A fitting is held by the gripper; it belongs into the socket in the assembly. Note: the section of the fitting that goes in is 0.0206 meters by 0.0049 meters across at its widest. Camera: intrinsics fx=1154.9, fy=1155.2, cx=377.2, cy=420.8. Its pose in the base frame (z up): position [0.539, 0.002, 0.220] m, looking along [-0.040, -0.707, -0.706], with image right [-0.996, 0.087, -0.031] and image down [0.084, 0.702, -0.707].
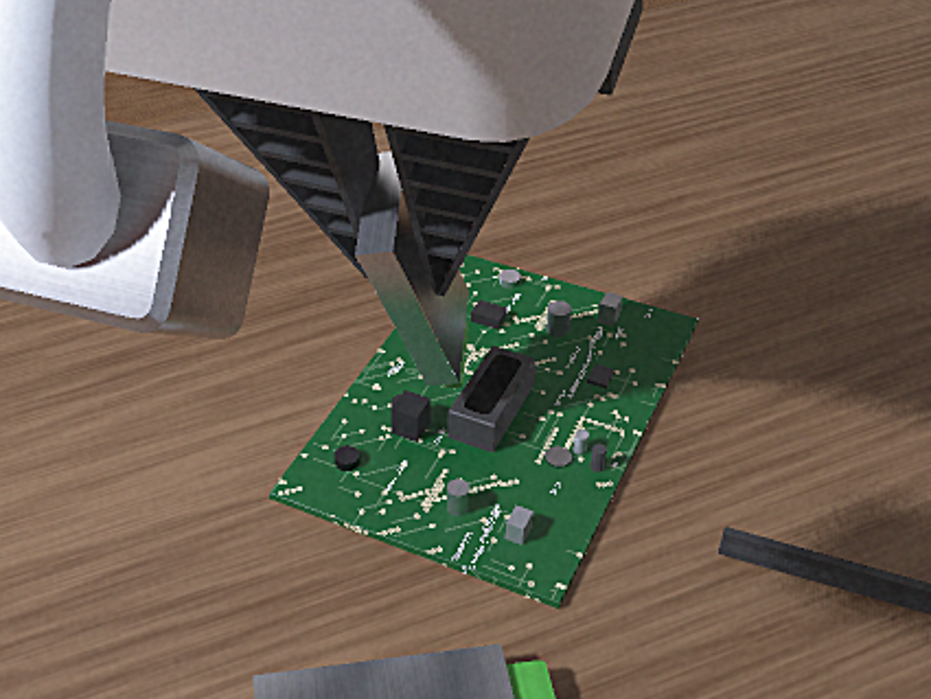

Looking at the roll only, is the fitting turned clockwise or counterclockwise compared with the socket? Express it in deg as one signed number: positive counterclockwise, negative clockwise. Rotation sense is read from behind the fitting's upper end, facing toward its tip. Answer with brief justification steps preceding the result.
Across its tip, its midline runs from (448, 356) to (465, 355)
Matched to the socket, that would run from (449, 354) to (465, 357)
So it's rolled about 18° counterclockwise
So: 18

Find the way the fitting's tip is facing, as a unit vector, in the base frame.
[-0.31, -0.20, -0.93]

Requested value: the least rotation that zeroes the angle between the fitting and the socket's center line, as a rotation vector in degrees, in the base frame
[12, -18, 0]

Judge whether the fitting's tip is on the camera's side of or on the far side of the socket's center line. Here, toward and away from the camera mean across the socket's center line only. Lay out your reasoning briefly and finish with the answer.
Tip at (457, 355), socket at (493, 383)
Gap along the axis ≈ 5.6 mm
Pushed straight in, it lands at (456, 371)
Its miss has a component of 10.6 px away from the camera
Scale that way ≈ 2.58 px/mm
Offset = 10.6 / 2.58 = 4.1 mm
So: Far side

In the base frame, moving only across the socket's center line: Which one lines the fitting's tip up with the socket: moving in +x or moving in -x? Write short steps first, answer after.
Move right ≈ 9.7 mm, along [-0.99, 0.17, 0.00]
Move away from the camera ≈ -4.1 mm, along [-0.17, -0.99, 0.00]
x: 9.7 × -0.99 + -4.1 × -0.17 = -8.9 mm
So: -x

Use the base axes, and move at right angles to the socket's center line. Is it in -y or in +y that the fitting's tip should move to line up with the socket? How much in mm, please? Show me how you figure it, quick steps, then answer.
Move right ≈ 9.7 mm, along [-0.99, 0.17, 0.00]
Move away from the camera ≈ -4.1 mm, along [-0.17, -0.99, 0.00]
y: 9.7 × 0.17 + -4.1 × -0.99 = 5.7 mm
So: 5.7 mm +y

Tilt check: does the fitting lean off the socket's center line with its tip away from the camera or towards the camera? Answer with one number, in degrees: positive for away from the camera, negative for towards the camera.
15

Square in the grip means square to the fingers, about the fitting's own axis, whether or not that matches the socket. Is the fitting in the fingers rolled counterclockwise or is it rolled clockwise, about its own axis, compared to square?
Counterclockwise

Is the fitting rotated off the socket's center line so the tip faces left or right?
Right

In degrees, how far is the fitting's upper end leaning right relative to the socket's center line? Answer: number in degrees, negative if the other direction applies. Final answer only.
-16
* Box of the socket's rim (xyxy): [461, 352, 524, 416]
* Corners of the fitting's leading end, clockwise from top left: (452, 325), (468, 324), (462, 387), (445, 388)
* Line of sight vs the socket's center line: 47°
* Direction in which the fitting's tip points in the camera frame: [0.32, 0.49, 0.81]
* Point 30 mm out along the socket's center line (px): (498, 293)
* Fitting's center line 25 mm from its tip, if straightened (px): (459, 280)
